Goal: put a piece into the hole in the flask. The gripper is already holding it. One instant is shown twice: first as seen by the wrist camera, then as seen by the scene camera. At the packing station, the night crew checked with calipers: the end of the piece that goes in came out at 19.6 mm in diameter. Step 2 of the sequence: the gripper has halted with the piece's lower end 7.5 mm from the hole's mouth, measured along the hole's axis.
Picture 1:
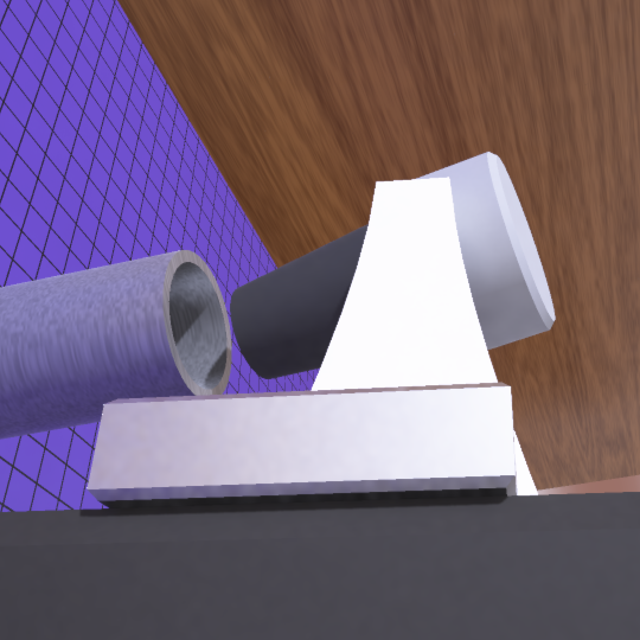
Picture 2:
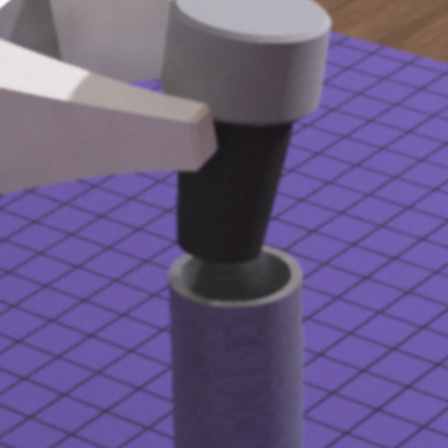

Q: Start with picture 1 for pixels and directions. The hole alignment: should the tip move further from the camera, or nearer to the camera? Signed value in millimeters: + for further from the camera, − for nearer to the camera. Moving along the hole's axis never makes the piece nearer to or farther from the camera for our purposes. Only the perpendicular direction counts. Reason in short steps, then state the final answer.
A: Picture 1: tip at (255, 333), hole at (200, 325)
Picture 2: tip at (219, 244), hole at (235, 274)
Let g be the gap along the axis, d the offset away from picture 1's camera, and s the offset downward in picture 1
s ≈ 2.8 mm
In picture 1 it looks 8.0 mm out along the axis: 0.92 g + 0.4 d = 8.0
In picture 2 it looks 5.2 mm out along the axis: 0.88 g - 0.48 d - 0.01 s = 5.2
Solving: g = 7.5 mm, d = 2.8 mm
Answer: -2.8
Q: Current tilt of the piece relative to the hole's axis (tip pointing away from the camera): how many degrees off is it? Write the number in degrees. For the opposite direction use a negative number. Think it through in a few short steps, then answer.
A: If it were straight, the piece would be seen about 70° from end-on
It's seen about 67° from end-on
Its tail end leans 70 - 67 = 3° nearer to the camera, so its tip points further from the camera
Answer: +3
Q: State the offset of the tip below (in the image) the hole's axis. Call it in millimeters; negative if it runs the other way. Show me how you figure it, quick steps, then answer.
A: Tip at (255, 333), hole at (200, 325)
Gap along the axis ≈ 7.5 mm
Pushed straight in, it lands at (210, 341)
Its miss has a component of 17.7 px toward the bottom of the picture
Scale that way ≈ 6.4 px/mm
Offset = 17.7 / 6.4 = 2.8 mm
Answer: +2.8
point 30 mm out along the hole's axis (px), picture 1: (387, 289)
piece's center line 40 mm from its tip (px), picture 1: (495, 249)
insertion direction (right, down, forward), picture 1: [-0.97, 0.19, 0.15]
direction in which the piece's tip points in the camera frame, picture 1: [-0.93, 0.32, 0.20]
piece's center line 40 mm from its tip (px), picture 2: (247, 33)
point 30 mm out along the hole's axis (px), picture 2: (232, 123)
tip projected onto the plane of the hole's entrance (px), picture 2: (219, 282)
